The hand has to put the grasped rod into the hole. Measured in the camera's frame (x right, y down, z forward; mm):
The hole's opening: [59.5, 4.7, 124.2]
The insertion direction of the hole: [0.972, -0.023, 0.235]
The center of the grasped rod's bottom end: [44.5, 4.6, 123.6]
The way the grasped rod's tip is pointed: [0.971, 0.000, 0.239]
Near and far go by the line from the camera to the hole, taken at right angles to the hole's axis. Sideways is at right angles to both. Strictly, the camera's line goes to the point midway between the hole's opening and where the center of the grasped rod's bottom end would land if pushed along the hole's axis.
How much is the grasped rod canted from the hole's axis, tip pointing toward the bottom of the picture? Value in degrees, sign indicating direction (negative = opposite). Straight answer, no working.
+1
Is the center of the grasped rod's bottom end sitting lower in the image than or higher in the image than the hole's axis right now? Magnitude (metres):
higher, 0.0006 m
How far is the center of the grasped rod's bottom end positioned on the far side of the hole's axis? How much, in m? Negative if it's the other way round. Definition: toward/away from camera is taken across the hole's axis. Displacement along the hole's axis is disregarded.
+0.0029
